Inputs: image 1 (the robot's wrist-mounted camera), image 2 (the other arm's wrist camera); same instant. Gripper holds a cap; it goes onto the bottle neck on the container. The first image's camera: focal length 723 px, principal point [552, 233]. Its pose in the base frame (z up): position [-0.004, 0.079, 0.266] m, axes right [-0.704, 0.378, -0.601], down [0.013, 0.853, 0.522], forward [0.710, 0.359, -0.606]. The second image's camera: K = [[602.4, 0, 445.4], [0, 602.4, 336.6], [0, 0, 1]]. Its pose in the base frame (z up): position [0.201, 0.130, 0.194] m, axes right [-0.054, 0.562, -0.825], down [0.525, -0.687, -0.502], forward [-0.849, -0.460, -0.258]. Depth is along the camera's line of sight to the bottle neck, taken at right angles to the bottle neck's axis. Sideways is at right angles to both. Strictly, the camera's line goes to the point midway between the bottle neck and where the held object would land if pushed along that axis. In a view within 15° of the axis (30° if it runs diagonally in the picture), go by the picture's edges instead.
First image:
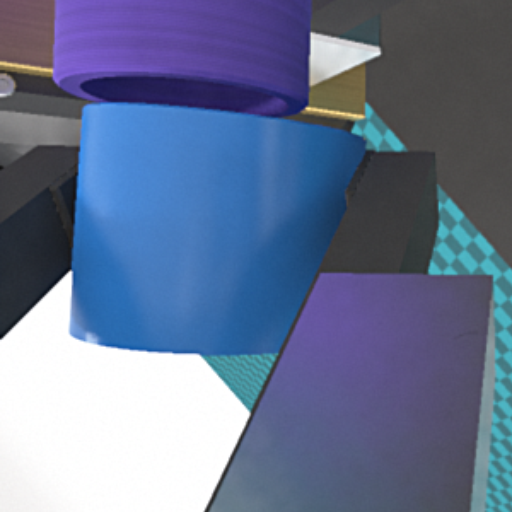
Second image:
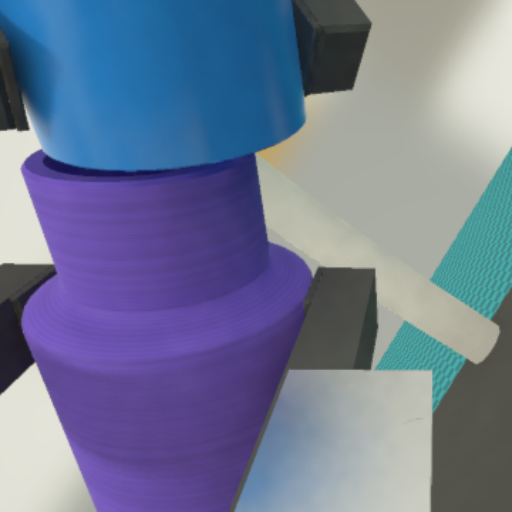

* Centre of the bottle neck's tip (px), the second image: [143, 150]
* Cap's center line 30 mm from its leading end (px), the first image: [220, 324]
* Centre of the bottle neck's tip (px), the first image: [189, 99]
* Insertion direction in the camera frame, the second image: [-0.02, 0.85, 0.53]
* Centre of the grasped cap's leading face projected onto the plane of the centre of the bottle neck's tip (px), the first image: [235, 103]
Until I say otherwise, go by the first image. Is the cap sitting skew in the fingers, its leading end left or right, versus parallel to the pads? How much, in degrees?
Right, 4°
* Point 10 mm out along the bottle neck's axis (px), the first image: [187, 166]
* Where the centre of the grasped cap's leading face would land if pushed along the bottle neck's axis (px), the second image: [186, 148]
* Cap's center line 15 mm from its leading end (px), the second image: [153, 18]
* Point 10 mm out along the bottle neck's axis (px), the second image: [126, 81]
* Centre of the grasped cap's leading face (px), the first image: [235, 125]
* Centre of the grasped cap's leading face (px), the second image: [181, 125]
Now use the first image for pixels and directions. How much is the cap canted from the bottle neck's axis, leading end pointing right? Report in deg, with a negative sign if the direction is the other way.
2
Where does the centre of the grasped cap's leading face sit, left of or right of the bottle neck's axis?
Right
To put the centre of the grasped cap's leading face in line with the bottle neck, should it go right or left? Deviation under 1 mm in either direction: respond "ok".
Left
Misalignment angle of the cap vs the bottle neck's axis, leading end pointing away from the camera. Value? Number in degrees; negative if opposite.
-4
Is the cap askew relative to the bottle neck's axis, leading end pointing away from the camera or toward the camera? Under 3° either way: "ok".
Toward
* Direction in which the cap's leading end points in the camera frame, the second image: [0.00, 0.80, 0.59]
